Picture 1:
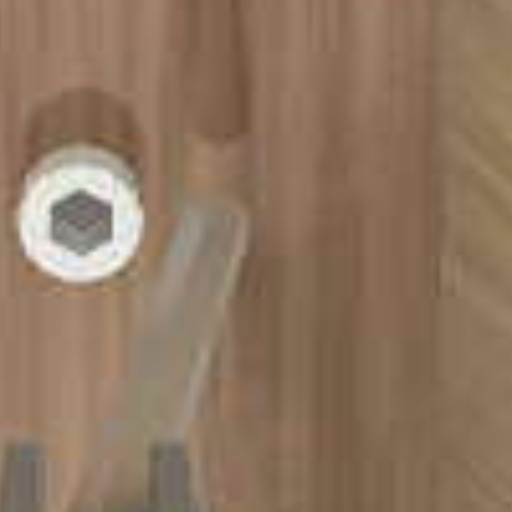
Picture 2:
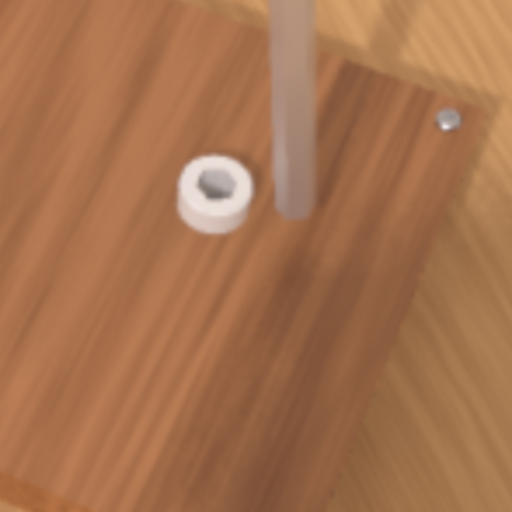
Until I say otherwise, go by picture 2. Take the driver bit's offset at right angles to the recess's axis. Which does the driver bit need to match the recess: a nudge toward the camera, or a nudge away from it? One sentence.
It needs a nudge away from the camera.
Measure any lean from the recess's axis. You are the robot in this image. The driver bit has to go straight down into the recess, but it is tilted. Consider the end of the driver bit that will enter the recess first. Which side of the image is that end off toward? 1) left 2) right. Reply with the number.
2
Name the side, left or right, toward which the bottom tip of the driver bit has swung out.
right
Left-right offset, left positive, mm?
-13.1 mm
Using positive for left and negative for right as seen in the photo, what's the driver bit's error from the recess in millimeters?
-13.1 mm
